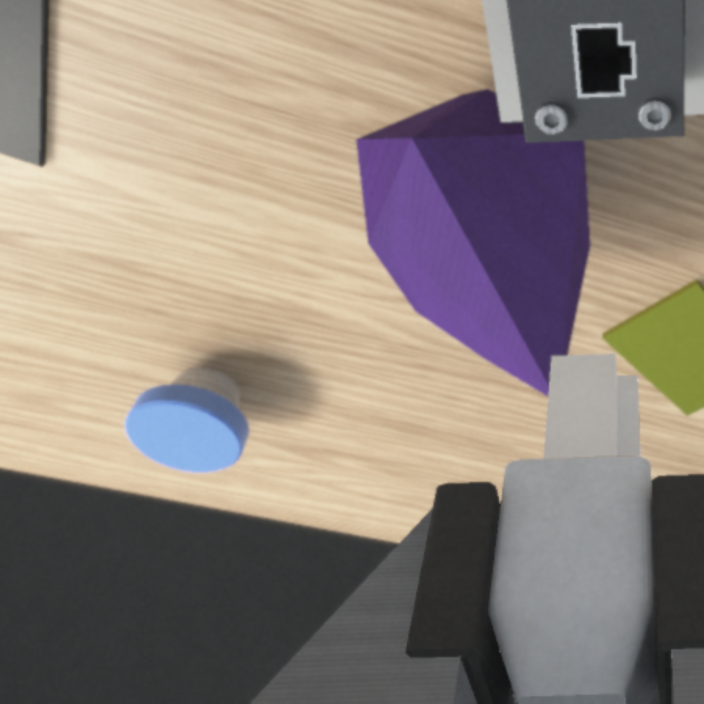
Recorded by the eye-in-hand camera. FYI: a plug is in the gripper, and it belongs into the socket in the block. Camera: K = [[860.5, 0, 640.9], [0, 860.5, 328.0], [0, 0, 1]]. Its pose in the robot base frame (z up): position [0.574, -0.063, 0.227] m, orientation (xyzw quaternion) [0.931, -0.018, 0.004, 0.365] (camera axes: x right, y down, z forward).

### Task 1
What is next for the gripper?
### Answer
It's lined up and straight, so push it straight in.
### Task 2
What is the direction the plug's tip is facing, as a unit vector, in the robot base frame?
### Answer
[0.00, 0.00, -1.00]
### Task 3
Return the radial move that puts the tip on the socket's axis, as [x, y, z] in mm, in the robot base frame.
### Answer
[0.0, 0.0, 0.0]
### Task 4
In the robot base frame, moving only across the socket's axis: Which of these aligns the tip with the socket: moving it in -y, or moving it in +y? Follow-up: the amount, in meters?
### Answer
0.000 m
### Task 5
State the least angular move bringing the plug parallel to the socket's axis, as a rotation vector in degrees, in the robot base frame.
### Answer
[0, 0, 0]
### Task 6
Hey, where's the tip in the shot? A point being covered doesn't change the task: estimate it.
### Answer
(587,391)
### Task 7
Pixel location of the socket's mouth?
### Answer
(598,61)
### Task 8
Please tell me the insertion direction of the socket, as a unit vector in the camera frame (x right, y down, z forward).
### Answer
[-0.02, -0.68, 0.73]
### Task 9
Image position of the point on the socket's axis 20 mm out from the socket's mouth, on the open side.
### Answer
(596,118)
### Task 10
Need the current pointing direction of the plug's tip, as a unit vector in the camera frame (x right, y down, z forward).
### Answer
[-0.02, -0.68, 0.73]
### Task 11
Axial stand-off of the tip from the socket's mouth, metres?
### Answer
0.079 m
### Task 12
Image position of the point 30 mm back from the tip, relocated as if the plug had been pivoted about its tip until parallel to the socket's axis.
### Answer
(578,657)
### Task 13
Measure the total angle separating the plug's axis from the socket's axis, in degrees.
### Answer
0°
